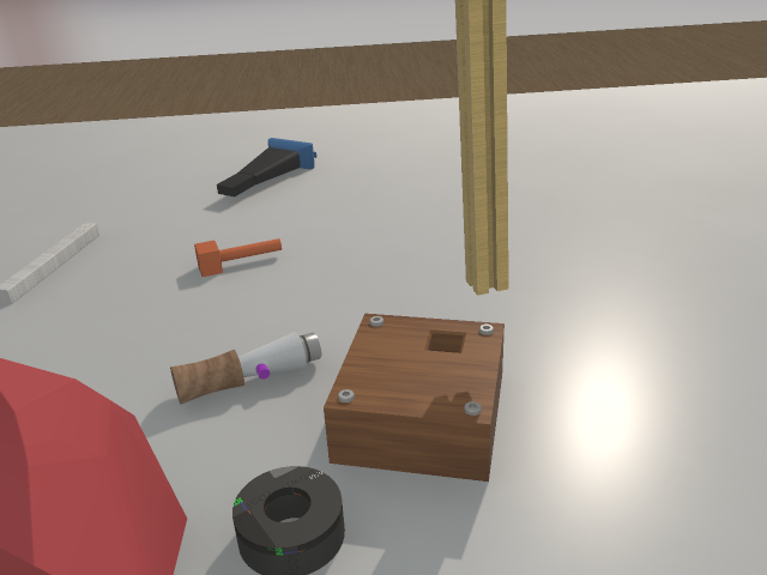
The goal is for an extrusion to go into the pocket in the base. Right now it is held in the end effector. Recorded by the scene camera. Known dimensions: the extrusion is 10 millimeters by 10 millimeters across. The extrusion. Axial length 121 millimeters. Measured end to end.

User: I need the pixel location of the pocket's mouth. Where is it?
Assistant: (445, 341)

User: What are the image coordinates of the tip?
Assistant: (487, 285)

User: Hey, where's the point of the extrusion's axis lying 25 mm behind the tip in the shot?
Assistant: (485, 209)

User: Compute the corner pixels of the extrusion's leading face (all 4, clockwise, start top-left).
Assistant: (465, 281), (496, 275), (508, 289), (477, 295)

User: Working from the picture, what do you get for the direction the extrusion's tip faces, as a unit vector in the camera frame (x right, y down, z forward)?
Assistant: [0.09, 0.88, 0.47]

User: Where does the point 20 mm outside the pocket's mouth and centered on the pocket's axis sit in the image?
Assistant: (445, 287)

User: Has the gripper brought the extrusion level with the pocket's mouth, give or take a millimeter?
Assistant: no

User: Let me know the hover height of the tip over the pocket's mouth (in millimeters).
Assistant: 22.9

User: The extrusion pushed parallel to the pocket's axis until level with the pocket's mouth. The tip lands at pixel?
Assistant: (485, 347)

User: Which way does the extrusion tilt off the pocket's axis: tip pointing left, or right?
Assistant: right

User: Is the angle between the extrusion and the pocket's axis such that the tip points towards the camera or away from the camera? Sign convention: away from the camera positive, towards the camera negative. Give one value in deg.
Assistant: -1

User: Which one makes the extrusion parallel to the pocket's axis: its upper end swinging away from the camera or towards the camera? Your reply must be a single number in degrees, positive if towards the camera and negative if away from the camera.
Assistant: 1

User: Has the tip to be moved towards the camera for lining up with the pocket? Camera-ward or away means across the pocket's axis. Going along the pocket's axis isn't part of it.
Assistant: no

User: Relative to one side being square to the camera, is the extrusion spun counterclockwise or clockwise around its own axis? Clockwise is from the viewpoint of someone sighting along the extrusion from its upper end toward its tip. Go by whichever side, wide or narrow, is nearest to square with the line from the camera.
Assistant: counterclockwise

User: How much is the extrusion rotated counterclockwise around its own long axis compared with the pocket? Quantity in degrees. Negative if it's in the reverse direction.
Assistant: 27

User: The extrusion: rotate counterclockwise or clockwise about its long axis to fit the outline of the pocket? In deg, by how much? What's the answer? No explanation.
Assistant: 27° clockwise
